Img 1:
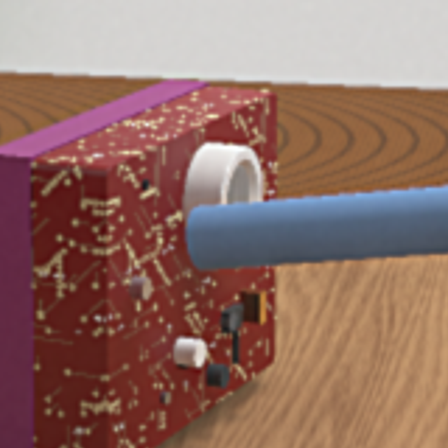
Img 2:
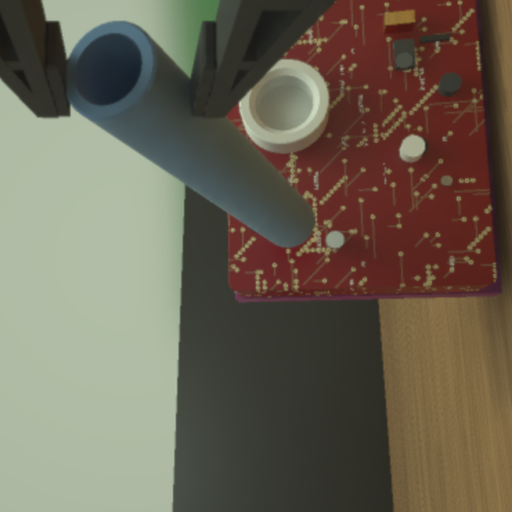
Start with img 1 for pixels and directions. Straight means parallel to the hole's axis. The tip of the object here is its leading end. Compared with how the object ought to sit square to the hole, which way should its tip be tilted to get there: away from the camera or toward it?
Toward it
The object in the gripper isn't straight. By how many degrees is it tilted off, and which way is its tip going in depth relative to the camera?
2°, tip away from the camera
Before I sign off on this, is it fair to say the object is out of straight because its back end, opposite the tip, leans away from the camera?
No
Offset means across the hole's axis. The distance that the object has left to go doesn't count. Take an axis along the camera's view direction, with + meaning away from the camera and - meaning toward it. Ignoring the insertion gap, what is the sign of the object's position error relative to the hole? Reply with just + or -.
-
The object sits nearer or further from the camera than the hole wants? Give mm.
Nearer, 42.2 mm.
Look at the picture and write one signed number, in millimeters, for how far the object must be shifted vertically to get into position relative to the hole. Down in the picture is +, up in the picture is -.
-12.1 mm
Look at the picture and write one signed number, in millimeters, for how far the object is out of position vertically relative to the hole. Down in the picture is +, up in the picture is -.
+12.1 mm
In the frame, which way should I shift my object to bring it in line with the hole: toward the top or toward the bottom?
top
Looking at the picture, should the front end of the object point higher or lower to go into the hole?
higher
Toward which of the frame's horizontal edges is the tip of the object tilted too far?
Toward the bottom edge
